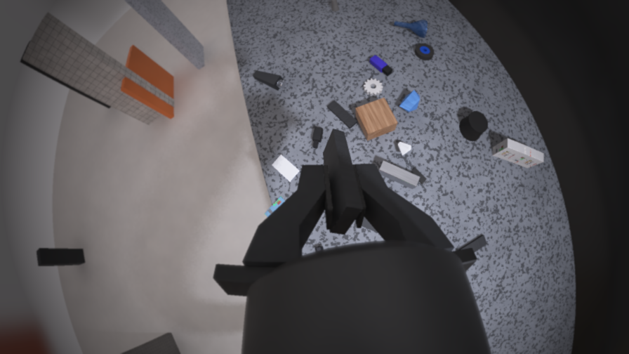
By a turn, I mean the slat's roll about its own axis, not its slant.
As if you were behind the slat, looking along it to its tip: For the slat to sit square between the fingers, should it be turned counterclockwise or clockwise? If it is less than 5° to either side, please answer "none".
Counterclockwise
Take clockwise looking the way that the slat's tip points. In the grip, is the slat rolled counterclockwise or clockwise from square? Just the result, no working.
Clockwise
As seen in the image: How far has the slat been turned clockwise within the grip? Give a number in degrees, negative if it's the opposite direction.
18
